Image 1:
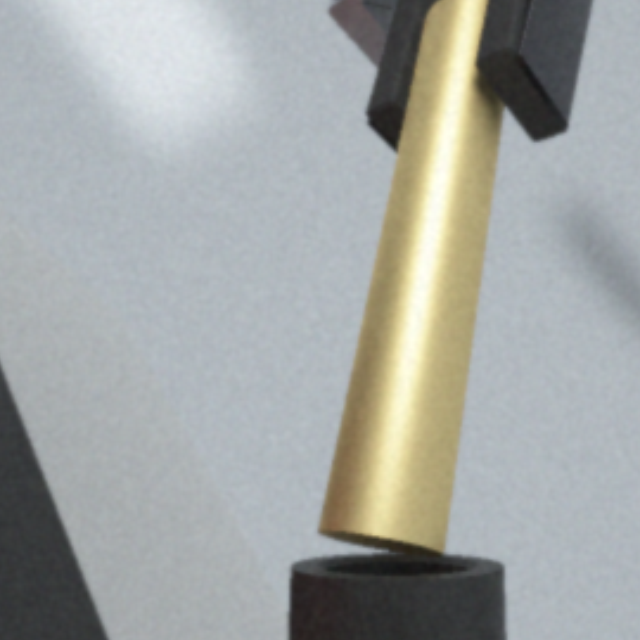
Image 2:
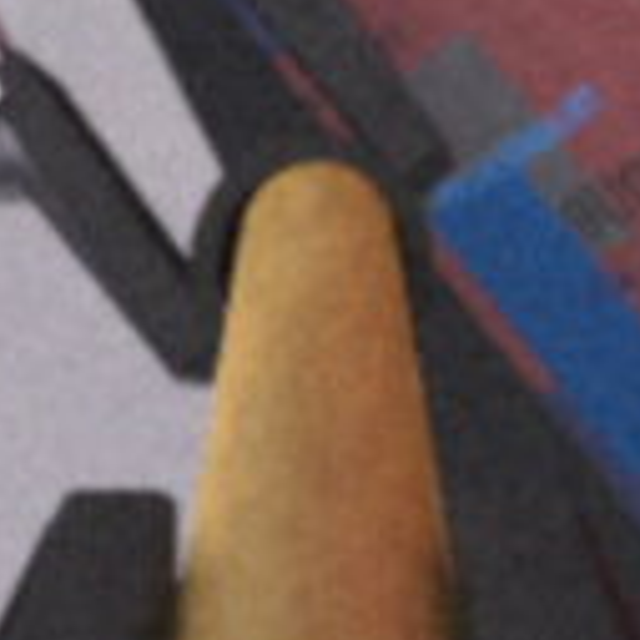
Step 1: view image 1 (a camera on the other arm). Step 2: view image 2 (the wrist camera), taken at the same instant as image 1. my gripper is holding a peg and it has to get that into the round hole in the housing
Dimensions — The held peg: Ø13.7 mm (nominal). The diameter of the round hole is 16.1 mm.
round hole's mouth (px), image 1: [397, 564]
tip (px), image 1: [380, 544]
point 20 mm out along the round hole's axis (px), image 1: [397, 379]
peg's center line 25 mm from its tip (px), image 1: [417, 332]
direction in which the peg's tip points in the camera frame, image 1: [-0.16, 0.90, -0.40]
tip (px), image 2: [318, 238]
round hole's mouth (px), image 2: [311, 261]
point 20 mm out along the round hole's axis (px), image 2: [310, 274]
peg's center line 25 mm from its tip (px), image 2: [317, 342]
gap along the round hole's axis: 2 mm
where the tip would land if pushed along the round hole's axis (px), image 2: [318, 237]
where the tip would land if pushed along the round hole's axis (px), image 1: [380, 565]
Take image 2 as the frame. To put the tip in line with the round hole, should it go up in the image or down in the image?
down
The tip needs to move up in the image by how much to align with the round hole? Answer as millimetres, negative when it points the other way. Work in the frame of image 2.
-2
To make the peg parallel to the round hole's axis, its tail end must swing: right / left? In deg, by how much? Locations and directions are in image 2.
0°
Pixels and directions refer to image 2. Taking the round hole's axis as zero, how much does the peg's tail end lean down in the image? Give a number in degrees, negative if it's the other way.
15
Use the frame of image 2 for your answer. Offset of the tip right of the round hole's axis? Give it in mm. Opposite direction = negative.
1
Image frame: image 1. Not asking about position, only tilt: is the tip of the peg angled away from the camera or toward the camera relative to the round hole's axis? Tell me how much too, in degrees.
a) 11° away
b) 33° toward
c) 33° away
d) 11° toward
d
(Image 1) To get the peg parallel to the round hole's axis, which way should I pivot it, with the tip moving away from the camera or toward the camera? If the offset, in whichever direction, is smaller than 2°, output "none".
away
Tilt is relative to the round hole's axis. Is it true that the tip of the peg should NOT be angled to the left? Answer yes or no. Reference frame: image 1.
yes
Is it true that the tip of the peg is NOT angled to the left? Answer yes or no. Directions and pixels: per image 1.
no
